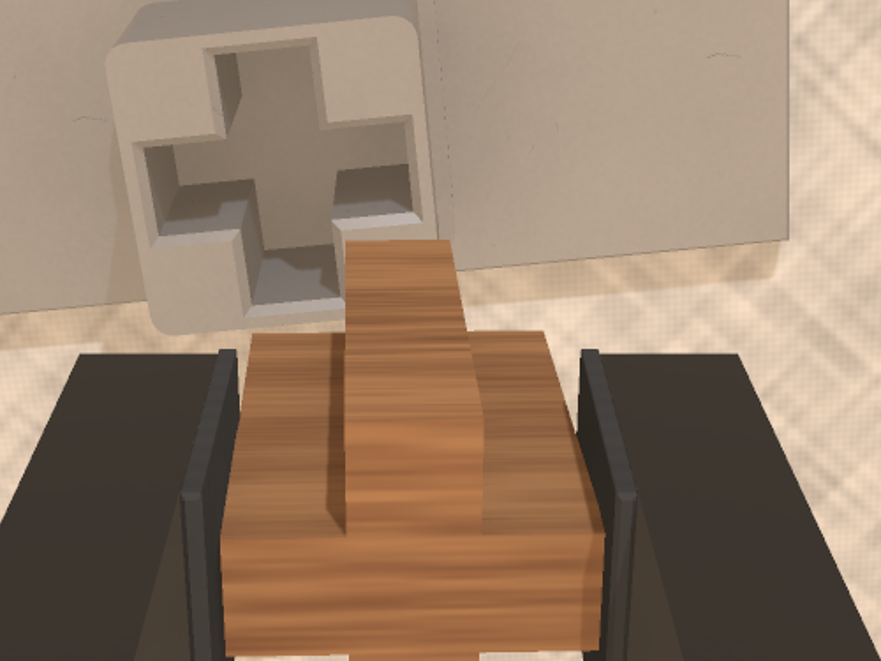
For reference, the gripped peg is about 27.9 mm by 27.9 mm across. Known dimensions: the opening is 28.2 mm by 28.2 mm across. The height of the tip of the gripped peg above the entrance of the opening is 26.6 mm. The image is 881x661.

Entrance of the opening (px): (278, 182)
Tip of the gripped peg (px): (398, 379)
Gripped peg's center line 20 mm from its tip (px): (404, 462)
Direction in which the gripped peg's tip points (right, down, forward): [-0.03, -0.41, 0.91]
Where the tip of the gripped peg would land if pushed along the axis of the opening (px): (399, 283)
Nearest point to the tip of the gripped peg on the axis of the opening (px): (259, 266)
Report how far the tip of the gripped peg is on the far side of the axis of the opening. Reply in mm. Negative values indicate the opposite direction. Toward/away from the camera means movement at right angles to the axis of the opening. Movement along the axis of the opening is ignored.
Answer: 9.8
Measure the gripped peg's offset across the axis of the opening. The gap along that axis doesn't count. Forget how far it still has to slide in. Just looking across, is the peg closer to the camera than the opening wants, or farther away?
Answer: farther away
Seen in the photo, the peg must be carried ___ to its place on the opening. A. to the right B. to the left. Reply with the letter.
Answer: B
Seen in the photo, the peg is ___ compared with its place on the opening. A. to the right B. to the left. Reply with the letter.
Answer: A
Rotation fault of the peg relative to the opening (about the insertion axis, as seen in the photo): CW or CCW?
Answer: CW
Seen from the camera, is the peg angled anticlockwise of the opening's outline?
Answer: No
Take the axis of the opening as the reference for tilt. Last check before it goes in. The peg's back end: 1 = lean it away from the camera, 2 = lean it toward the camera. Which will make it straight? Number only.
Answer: 1
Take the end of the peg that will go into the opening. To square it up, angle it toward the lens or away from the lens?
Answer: Toward the lens
